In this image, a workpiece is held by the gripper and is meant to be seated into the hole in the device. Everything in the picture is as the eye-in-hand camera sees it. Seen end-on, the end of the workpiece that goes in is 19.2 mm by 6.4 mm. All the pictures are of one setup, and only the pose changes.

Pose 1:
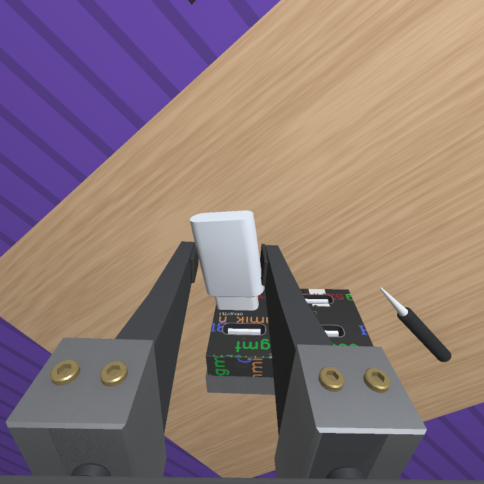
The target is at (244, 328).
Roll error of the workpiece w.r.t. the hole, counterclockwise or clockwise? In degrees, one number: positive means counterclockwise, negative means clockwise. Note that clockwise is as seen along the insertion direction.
-9

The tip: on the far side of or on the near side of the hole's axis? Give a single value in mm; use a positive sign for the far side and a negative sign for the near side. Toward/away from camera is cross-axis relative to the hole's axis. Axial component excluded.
1.5

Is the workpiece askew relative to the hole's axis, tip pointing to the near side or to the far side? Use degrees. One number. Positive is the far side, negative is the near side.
-1

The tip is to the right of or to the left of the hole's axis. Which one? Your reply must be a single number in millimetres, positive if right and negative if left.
-2.6
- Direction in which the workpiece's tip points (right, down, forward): [0.14, 0.88, 0.45]

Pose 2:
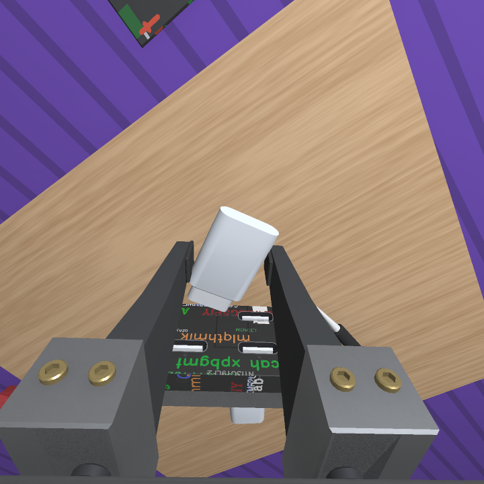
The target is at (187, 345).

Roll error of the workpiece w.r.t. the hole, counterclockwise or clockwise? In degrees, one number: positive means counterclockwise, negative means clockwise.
0

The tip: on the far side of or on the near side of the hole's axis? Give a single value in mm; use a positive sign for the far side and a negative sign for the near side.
-3.4

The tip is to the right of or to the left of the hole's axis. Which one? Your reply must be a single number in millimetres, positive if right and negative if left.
10.0
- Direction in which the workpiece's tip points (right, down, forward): [-0.43, 0.80, 0.42]

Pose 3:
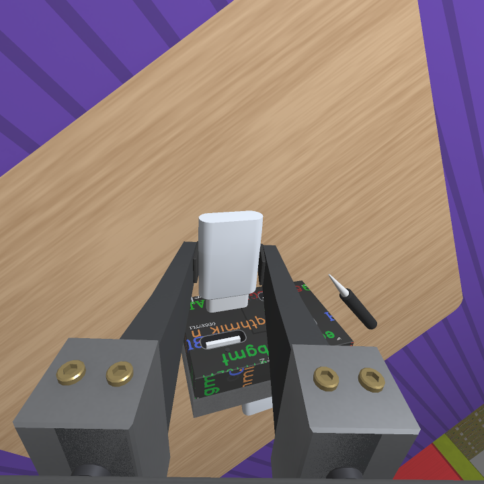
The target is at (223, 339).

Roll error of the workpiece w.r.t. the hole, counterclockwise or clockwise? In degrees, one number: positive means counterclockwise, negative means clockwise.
-1

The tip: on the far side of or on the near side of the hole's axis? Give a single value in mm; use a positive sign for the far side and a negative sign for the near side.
10.9

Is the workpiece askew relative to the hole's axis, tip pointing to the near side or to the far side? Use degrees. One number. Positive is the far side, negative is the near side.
0

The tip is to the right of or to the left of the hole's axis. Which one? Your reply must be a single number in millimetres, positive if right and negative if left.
0.8
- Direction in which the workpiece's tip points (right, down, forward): [-0.06, 0.88, 0.47]

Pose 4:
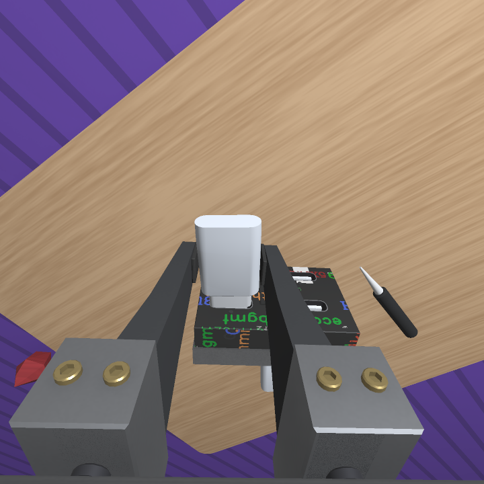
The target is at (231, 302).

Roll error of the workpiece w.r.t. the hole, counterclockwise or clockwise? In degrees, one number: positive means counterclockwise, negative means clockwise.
0

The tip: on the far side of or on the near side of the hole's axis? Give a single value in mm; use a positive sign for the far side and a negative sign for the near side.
-2.0

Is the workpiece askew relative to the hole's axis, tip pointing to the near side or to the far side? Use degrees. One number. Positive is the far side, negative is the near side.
5

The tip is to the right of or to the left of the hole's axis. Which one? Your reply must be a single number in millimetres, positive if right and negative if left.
-0.3
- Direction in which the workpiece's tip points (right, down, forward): [0.00, 0.82, 0.58]

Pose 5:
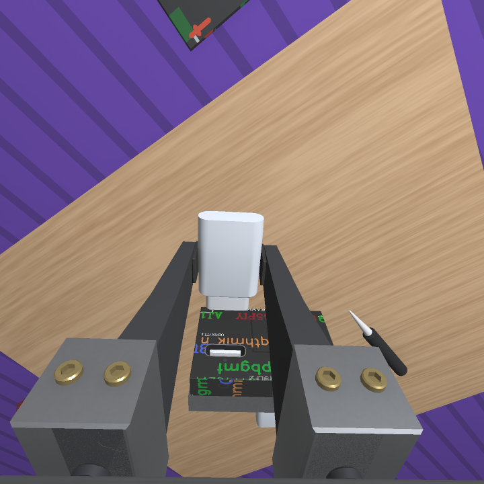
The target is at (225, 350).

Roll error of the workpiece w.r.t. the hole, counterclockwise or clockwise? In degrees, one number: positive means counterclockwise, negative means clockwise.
0

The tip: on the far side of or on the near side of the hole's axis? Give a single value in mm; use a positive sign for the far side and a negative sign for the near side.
0.0

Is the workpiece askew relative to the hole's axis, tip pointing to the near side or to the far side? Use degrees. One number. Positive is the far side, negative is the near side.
0

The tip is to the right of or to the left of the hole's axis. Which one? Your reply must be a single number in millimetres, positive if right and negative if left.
0.0
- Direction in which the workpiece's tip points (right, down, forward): [-0.06, 0.88, 0.47]

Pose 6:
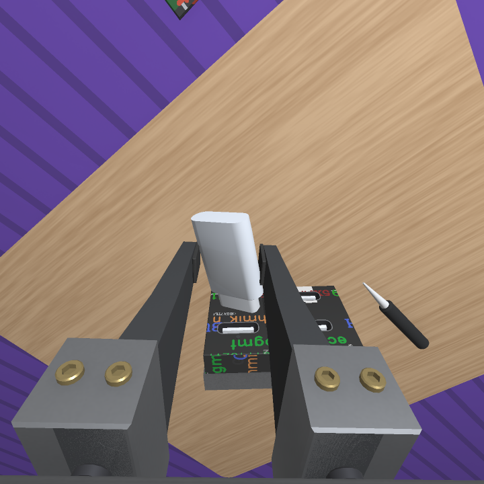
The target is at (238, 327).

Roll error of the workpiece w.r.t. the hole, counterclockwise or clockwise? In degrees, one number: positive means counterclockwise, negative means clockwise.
-30

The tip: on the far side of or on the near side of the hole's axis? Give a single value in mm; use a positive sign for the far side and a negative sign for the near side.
-3.5

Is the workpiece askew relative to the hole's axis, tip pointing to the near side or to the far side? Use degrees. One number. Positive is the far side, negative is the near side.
0

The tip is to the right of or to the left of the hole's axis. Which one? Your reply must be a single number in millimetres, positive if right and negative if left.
1.3
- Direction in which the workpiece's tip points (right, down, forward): [0.18, 0.87, 0.46]

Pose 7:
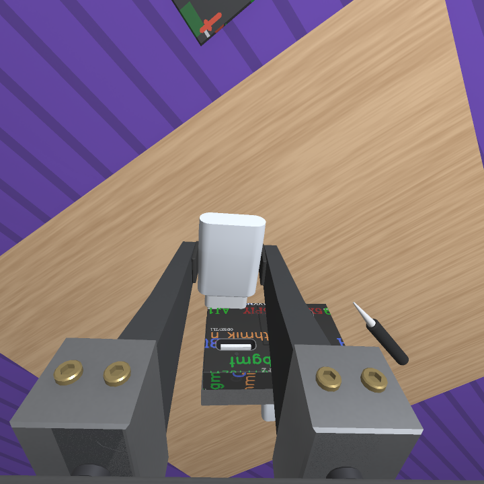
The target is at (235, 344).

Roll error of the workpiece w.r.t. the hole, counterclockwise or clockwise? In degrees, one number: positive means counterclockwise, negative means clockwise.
0

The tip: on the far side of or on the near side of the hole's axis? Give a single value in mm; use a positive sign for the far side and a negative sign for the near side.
-0.3

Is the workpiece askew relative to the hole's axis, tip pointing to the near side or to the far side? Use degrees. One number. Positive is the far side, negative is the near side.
5

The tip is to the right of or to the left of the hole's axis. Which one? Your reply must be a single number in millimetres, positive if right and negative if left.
-6.1
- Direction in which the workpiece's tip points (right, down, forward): [-0.09, 0.84, 0.54]

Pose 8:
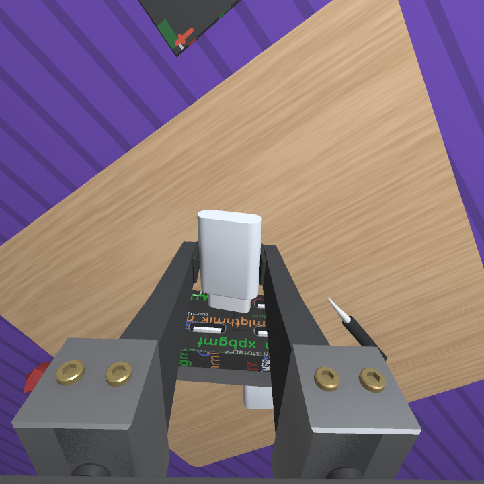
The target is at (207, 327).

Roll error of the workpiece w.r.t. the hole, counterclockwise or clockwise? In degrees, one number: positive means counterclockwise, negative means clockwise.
-11

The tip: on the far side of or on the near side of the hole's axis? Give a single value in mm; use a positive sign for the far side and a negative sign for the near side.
-17.2

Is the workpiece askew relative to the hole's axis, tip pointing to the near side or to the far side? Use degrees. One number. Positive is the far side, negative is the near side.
0

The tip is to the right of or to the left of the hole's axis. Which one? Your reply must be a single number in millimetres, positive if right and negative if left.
10.7
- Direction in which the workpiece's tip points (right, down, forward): [-0.02, 0.88, 0.47]
